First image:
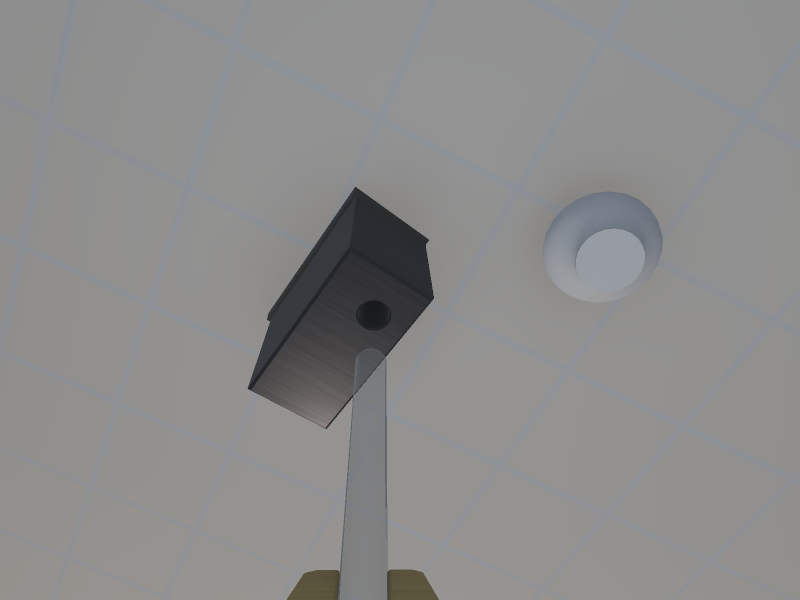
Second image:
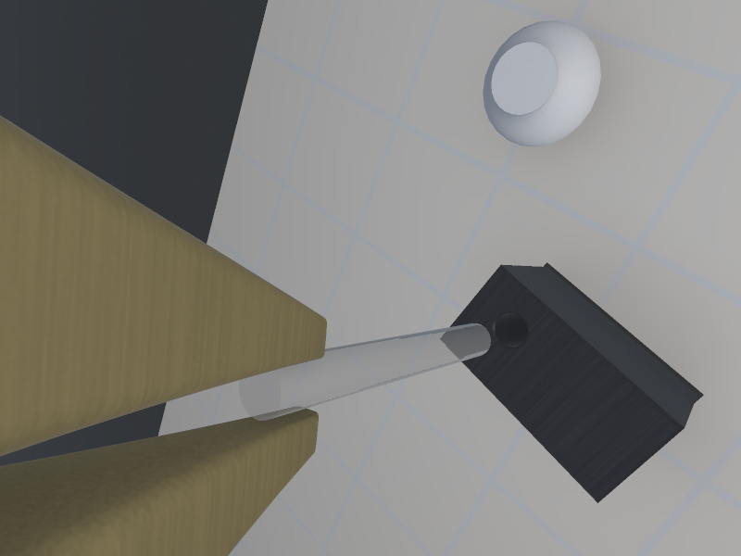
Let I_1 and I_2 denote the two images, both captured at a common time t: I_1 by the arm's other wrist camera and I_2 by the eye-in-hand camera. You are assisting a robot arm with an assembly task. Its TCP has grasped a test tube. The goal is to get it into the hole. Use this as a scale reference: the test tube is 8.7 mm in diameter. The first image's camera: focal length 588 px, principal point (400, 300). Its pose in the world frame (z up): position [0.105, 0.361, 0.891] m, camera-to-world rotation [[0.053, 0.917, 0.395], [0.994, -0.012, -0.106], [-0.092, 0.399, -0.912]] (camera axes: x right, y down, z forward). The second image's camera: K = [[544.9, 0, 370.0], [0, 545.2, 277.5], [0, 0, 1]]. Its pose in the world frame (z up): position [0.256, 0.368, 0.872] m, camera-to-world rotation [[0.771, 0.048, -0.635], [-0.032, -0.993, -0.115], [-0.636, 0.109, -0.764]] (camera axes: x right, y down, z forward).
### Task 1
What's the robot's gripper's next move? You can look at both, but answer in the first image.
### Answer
It's lined up and straight, so guide it straight in.
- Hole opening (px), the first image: (373, 315)
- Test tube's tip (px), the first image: (371, 360)
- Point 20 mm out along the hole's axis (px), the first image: (372, 349)
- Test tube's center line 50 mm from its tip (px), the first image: (366, 494)
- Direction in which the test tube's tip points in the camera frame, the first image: [-0.02, -0.47, 0.88]
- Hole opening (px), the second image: (510, 330)
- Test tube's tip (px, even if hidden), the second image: (476, 339)
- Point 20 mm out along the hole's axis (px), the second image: (484, 336)
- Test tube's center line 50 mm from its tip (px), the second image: (369, 364)
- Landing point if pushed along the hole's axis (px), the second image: (510, 331)
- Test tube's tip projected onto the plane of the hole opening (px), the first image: (372, 315)
